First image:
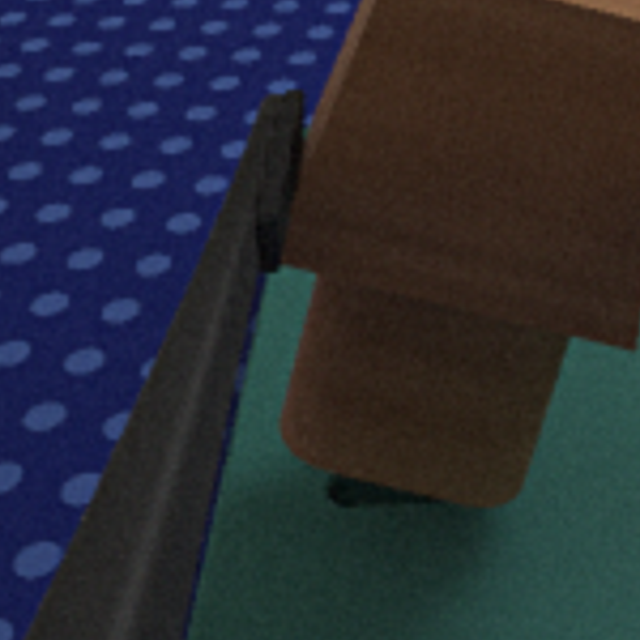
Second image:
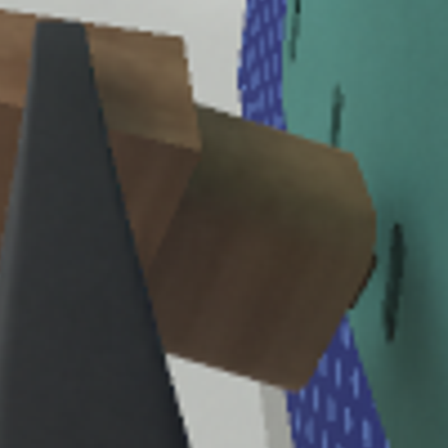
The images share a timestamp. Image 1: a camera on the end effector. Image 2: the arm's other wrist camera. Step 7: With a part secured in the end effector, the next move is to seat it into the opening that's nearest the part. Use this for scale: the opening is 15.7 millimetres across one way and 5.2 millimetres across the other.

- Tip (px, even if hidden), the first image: (395, 456)
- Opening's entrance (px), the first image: (397, 484)
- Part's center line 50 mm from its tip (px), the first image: (508, 64)
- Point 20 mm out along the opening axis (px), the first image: (383, 331)
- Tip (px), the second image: (363, 282)
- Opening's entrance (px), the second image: (393, 283)
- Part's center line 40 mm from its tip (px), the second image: (65, 189)
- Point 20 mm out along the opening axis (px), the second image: (234, 278)
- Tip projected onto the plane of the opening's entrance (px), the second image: (393, 283)
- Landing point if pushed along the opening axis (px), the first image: (397, 483)
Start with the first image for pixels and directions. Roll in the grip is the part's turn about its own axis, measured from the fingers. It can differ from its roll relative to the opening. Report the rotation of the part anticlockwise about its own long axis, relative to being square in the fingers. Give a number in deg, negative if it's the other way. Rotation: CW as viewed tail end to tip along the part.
-3
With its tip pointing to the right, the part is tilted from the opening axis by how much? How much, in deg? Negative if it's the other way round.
-18
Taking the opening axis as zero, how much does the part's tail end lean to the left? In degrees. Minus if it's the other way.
-18
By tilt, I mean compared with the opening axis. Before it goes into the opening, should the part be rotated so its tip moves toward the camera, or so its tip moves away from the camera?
It should be rotated so its tip moves toward the camera.
